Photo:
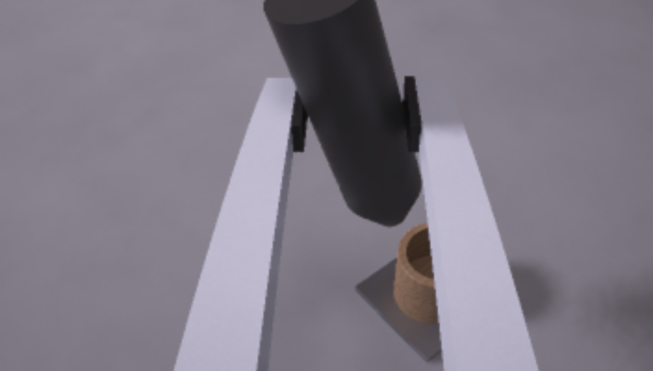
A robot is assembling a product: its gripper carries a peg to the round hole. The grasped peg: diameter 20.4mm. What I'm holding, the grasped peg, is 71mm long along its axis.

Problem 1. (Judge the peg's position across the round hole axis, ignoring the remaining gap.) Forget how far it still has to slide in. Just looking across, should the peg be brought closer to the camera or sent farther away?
farther away
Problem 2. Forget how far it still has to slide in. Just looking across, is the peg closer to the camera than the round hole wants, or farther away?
closer
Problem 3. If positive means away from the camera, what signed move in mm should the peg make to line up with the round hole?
+13.7 mm
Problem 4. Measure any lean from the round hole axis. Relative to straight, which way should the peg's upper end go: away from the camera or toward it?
Its upper end should go away from the camera.
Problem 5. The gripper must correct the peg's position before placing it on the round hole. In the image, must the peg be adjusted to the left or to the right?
To the right
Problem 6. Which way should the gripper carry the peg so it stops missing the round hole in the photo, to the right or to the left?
It should carry it to the right.
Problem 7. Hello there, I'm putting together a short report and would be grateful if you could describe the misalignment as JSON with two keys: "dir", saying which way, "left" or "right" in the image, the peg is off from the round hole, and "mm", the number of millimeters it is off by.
{"dir": "left", "mm": 15.4}
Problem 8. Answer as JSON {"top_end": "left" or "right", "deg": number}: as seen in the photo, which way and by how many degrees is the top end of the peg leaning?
{"top_end": "left", "deg": 13}
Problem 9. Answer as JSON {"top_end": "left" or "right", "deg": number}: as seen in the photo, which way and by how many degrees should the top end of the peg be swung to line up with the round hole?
{"top_end": "right", "deg": 13}
